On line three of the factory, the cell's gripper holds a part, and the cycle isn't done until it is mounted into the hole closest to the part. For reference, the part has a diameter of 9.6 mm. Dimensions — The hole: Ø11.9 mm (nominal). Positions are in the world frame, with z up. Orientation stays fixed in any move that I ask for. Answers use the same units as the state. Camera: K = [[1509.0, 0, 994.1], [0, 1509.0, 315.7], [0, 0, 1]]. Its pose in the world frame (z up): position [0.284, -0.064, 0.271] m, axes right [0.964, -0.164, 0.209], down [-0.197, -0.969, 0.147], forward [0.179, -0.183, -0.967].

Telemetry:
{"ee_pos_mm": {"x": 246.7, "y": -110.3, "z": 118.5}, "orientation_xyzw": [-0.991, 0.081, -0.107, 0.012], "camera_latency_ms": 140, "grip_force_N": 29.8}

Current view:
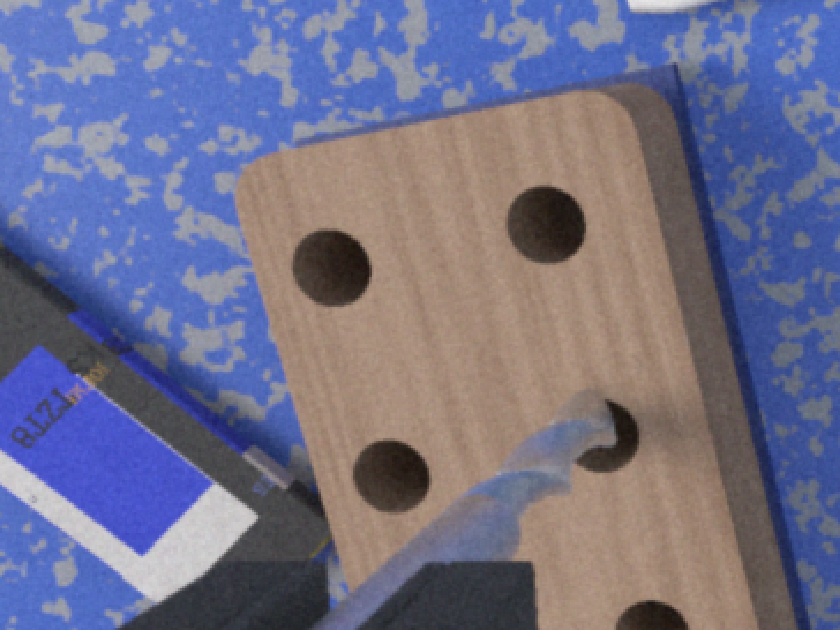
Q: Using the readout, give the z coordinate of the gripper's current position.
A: 118.5
